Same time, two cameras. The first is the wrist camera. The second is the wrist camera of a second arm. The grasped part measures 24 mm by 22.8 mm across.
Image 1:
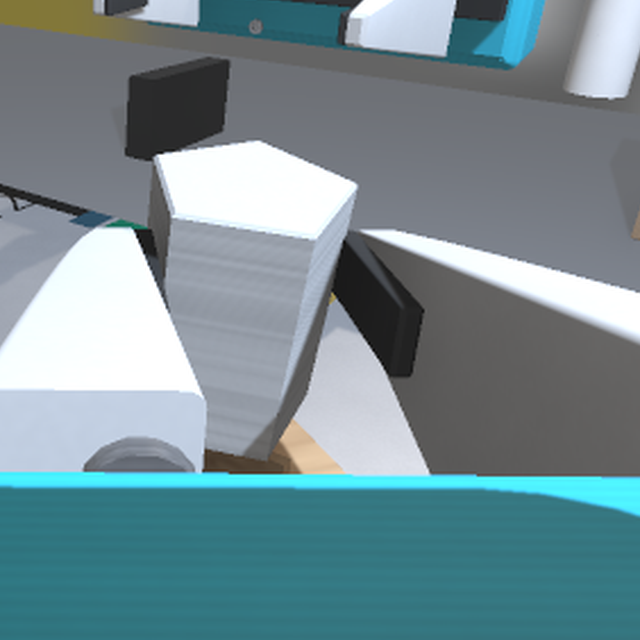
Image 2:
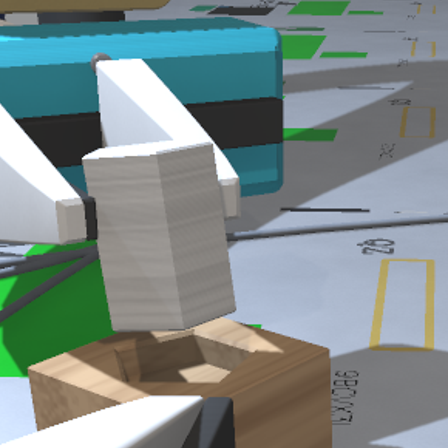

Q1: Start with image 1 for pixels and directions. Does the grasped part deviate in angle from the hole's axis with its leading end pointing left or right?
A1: Left
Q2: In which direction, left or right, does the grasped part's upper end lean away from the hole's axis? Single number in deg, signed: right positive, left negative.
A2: +2
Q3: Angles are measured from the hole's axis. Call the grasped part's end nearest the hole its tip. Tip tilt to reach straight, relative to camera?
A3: 8° toward the camera.
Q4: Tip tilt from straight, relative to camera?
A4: 8° away from the camera.
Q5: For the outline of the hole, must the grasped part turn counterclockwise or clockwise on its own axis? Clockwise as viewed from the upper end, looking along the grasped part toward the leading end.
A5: Counterclockwise
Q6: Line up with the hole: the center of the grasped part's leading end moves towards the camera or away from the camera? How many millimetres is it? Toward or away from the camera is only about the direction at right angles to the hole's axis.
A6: Towards, 5.0 mm
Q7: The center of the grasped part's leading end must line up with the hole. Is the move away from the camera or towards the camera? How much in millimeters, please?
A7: Towards, 5.0 mm
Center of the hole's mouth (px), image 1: (189, 480)
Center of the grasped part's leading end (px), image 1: (215, 397)
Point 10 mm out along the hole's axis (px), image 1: (195, 419)
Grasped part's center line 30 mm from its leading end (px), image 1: (247, 203)
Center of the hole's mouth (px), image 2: (182, 356)
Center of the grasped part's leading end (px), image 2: (172, 318)
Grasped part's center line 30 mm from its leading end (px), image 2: (147, 162)
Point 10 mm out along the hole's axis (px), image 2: (177, 310)
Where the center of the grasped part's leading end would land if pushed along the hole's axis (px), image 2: (177, 367)
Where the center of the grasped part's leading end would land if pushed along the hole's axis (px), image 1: (208, 460)
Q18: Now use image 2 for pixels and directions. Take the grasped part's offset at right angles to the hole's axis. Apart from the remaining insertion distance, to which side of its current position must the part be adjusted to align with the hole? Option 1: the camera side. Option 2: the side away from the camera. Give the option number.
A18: 2
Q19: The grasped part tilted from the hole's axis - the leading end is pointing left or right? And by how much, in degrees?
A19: Right, 4°
